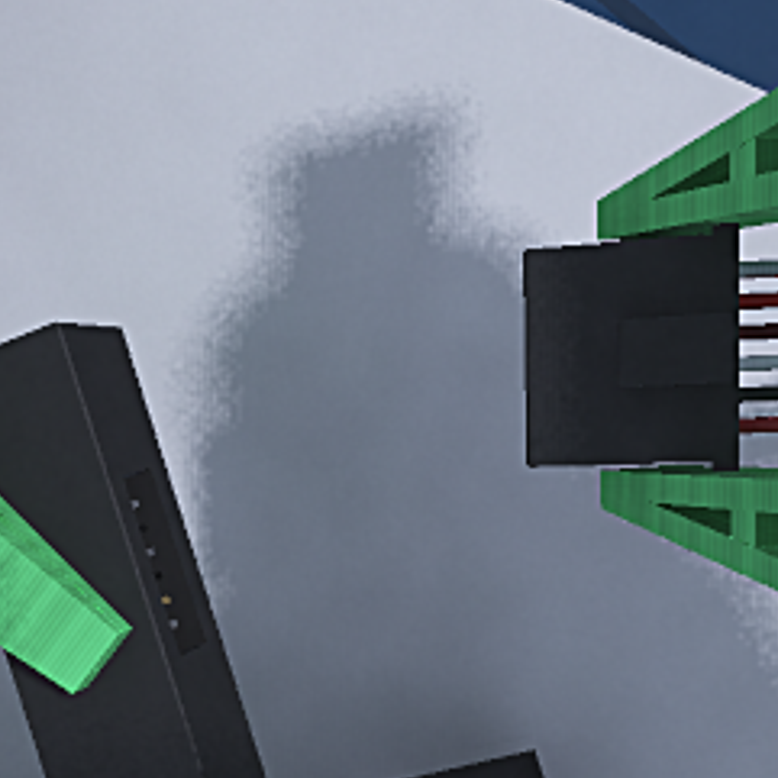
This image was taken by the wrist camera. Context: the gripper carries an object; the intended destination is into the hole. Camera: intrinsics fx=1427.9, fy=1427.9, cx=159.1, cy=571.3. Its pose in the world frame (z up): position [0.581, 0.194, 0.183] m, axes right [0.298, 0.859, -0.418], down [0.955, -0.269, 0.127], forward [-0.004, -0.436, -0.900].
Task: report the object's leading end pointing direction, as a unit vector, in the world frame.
[-0.28, -0.96, 0.05]
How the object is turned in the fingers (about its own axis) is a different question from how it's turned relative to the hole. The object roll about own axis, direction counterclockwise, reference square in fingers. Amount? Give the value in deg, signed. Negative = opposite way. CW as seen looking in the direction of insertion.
-1
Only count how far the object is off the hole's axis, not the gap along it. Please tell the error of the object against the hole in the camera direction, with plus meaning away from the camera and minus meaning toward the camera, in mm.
-3.2 mm
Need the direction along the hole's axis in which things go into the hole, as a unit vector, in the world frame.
[0.00, -1.00, 0.07]
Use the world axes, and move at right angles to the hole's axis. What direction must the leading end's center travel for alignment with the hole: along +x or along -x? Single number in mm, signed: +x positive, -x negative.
6.9
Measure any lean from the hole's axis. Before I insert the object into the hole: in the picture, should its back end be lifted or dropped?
Lifted
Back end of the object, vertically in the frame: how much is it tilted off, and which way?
16°, down
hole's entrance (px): [165, 560]
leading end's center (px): [530, 360]
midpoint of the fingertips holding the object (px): [634, 355]
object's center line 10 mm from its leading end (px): [653, 353]
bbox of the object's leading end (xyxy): [522, 249, 537, 467]
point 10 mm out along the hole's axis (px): [258, 531]
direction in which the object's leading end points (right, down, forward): [-0.93, 0.00, 0.37]
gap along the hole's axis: 38.9 mm
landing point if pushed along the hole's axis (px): [131, 495]
